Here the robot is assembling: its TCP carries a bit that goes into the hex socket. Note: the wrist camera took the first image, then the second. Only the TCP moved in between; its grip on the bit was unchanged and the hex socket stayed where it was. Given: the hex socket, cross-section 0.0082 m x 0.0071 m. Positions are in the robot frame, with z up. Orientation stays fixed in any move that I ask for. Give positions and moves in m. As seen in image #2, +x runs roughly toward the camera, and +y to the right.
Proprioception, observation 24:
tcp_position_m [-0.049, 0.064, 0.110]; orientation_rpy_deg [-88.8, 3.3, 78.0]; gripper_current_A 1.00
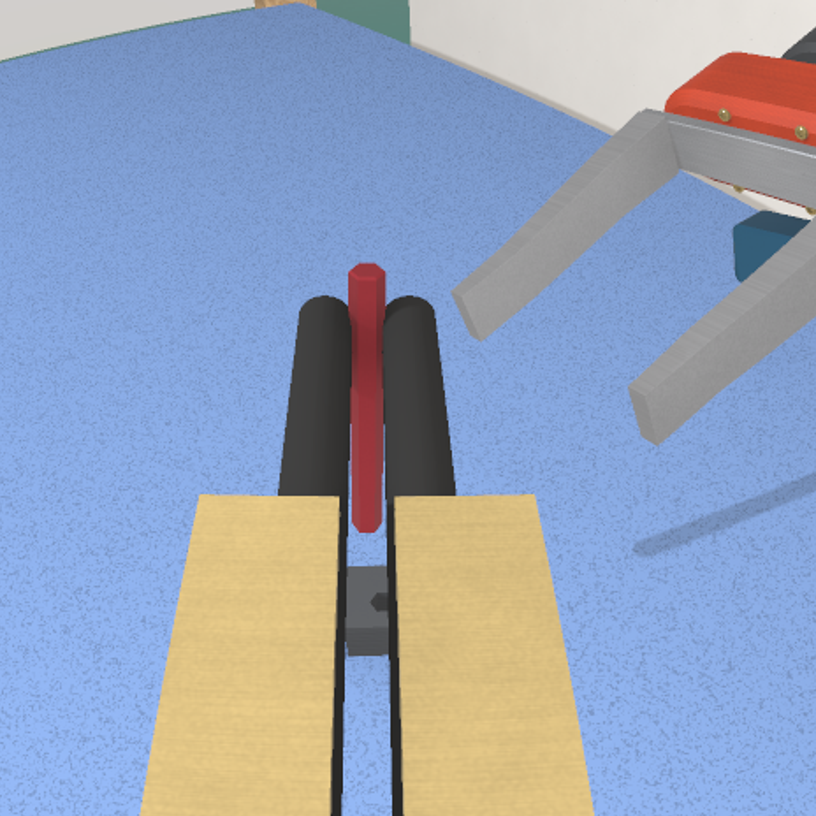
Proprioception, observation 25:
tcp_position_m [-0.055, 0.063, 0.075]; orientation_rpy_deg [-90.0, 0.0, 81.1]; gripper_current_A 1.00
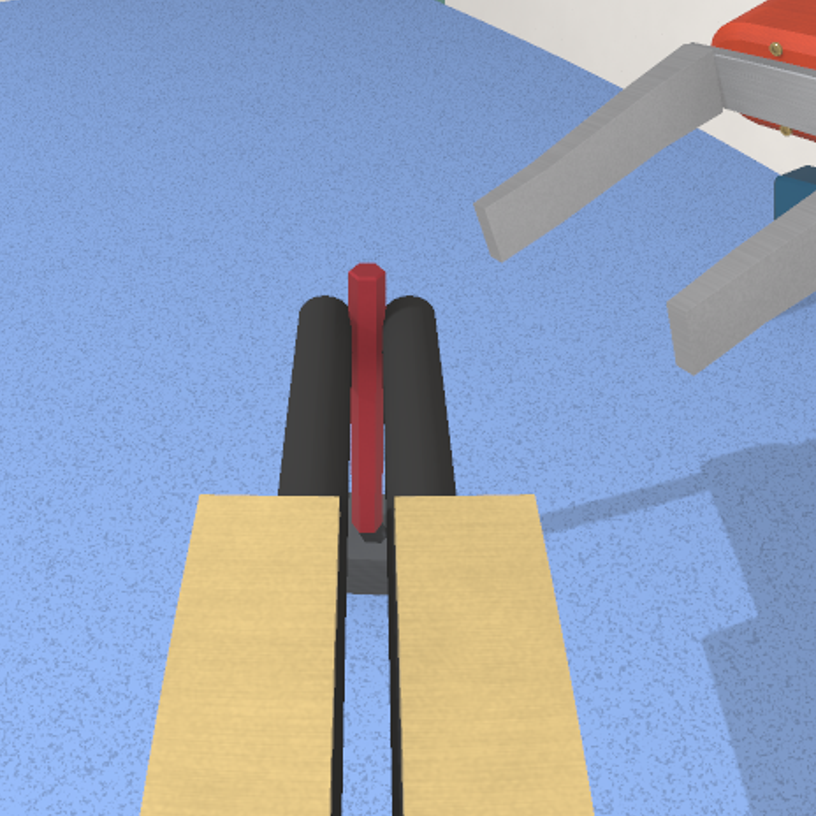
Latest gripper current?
1.00 A

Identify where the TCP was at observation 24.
[-0.049, 0.064, 0.110]

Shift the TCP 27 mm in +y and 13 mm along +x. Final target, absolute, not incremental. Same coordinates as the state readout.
[-0.042, 0.090, 0.075]
